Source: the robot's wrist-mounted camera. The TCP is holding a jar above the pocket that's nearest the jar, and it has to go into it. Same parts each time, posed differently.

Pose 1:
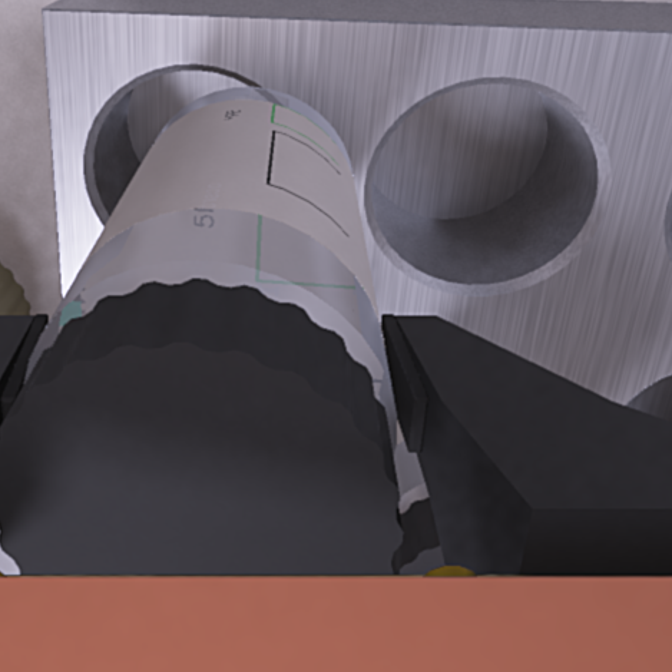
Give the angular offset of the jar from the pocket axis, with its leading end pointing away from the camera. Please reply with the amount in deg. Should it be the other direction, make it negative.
0.9
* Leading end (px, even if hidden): (248, 184)
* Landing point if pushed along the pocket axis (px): (252, 165)
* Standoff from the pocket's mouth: 1.13 cm

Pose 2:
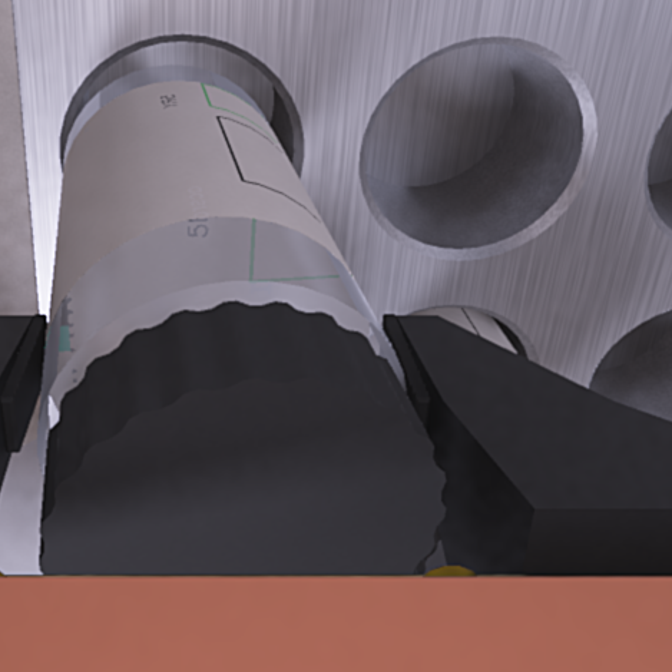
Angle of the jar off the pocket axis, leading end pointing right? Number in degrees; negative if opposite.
-5.4
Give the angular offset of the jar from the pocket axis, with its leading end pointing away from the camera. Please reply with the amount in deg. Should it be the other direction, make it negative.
-3.0
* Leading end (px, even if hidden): (170, 162)
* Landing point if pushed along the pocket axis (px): (170, 155)
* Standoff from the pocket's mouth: 0.43 cm

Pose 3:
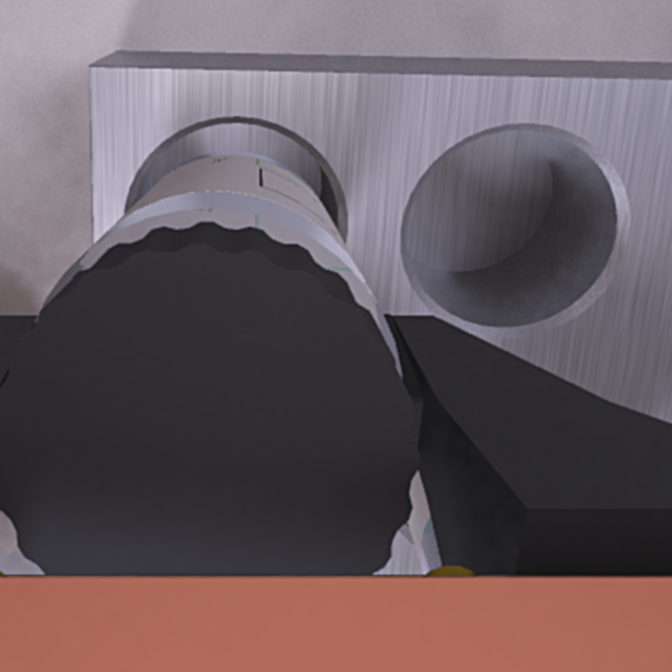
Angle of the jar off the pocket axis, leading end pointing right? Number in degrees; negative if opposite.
1.7
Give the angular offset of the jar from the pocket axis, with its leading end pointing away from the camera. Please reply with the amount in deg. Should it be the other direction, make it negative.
7.4
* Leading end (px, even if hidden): (232, 249)
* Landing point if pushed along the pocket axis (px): (232, 230)
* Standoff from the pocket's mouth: 1.32 cm
